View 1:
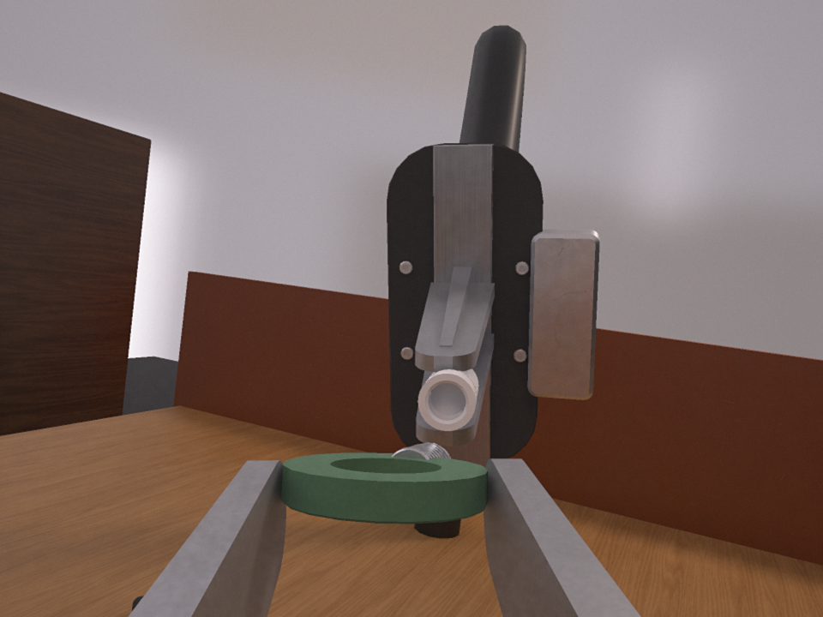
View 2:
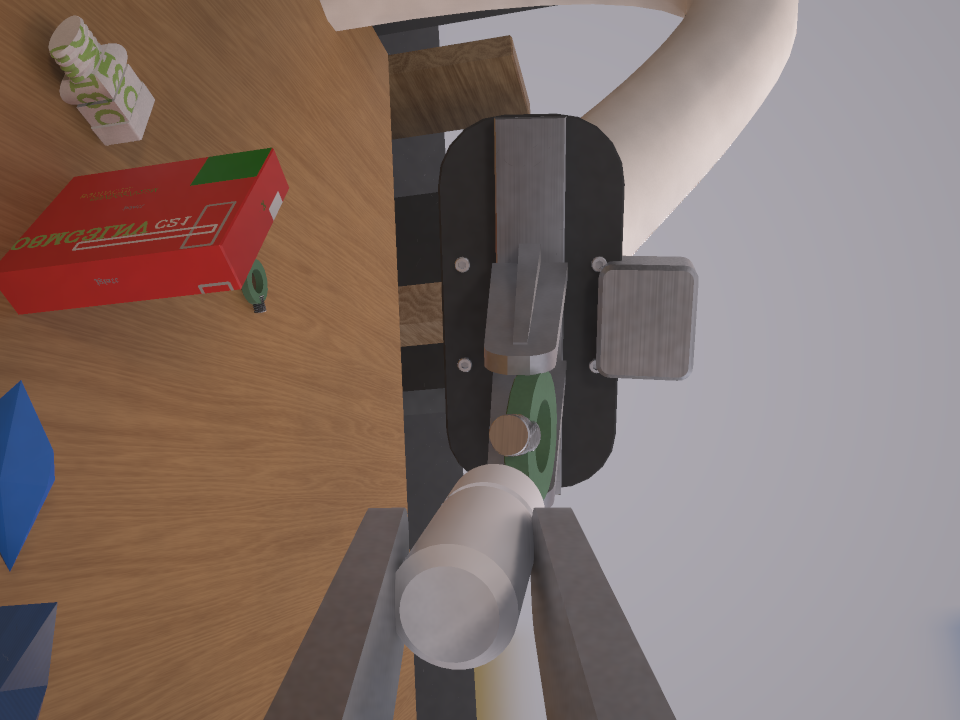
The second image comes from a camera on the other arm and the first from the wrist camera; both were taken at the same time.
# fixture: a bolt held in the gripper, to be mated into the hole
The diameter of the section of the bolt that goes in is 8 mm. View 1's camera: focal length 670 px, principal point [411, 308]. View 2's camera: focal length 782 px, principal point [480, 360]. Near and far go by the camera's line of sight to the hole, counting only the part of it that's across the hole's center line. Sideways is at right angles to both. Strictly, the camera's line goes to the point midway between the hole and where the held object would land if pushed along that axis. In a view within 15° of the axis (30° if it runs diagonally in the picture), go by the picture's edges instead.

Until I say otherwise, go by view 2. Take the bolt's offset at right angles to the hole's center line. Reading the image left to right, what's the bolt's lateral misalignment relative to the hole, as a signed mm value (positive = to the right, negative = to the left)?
-4 mm
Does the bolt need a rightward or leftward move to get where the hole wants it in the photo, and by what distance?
Rightward, 4 mm
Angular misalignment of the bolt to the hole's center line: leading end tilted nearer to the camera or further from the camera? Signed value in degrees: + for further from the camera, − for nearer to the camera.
-9
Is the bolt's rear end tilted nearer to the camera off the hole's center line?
No
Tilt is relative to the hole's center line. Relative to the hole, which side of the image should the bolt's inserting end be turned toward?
Right
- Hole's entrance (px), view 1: [446, 402]
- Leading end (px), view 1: [430, 467]
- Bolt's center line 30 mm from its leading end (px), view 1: [350, 495]
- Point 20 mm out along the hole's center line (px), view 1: [439, 419]
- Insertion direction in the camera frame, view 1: [0.12, -0.02, 0.99]
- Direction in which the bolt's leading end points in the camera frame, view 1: [0.34, 0.11, 0.93]
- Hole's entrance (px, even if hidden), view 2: [496, 511]
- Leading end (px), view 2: [508, 435]
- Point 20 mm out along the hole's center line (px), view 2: [515, 468]
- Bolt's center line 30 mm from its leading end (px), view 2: [543, 435]
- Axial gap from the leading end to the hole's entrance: 41 mm
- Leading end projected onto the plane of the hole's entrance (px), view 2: [466, 507]
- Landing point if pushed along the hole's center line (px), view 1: [447, 419]
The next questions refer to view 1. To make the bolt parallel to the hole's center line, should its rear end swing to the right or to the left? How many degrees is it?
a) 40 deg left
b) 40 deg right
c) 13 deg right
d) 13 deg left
c
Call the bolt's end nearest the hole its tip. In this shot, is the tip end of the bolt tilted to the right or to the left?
It's tilted to the right.
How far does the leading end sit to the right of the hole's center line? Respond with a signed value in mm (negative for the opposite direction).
0
